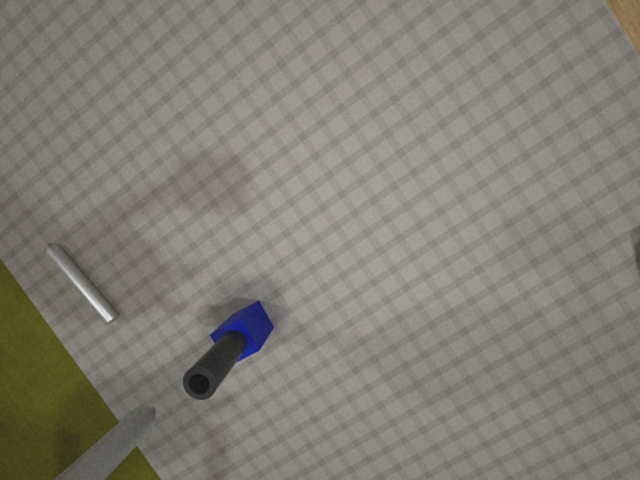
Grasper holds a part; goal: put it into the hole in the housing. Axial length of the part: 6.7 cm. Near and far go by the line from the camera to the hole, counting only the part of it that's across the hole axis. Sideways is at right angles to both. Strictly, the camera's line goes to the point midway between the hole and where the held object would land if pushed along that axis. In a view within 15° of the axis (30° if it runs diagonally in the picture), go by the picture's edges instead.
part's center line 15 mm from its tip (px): [120, 440]
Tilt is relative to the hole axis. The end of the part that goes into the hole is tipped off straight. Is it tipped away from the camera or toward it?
away
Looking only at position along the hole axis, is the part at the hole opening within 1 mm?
no
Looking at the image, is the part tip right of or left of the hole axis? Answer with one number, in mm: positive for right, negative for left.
-6
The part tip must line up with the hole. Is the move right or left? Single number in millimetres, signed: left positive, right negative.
-6
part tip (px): [151, 411]
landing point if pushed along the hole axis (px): [182, 379]
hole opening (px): [199, 384]
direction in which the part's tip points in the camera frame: [0.02, 0.01, 1.00]
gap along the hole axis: 19 mm
